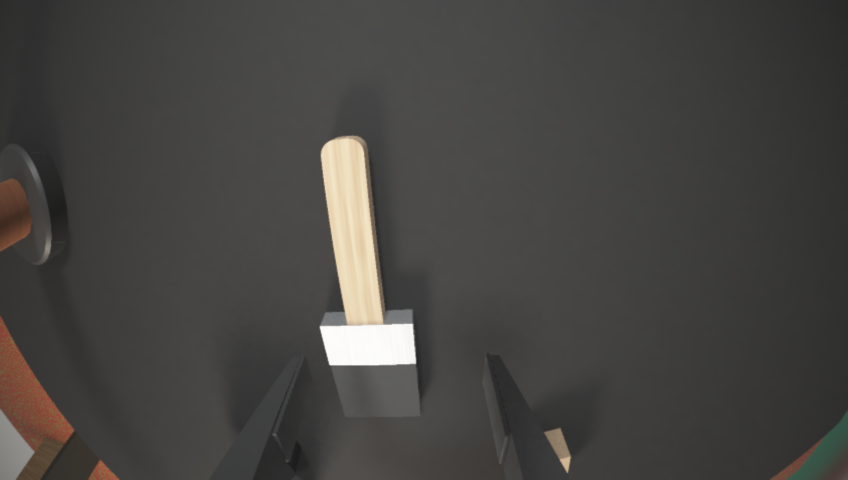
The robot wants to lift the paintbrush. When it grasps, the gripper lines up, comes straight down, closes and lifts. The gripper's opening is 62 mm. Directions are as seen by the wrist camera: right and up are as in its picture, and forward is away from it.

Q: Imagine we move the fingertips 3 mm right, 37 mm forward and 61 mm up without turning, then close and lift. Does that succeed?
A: No.

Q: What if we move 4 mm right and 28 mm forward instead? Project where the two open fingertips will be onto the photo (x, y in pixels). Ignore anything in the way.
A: (338, 348) and (483, 345)

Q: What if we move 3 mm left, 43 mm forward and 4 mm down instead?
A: (331, 345) and (462, 344)

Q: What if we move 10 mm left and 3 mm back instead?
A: (280, 369) and (455, 371)

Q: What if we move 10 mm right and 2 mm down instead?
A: (335, 375) and (510, 371)

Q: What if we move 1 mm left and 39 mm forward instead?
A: (332, 340) and (467, 339)

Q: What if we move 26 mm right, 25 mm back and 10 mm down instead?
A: (373, 434) and (577, 419)

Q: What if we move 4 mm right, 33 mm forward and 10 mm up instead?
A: (339, 324) and (481, 321)

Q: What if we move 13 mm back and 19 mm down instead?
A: (304, 432) and (487, 432)
